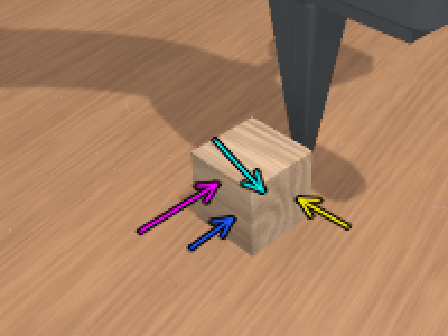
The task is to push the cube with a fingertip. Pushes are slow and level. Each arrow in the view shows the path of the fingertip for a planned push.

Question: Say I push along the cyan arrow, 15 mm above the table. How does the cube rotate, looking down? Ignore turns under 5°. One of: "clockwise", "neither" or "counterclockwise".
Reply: clockwise
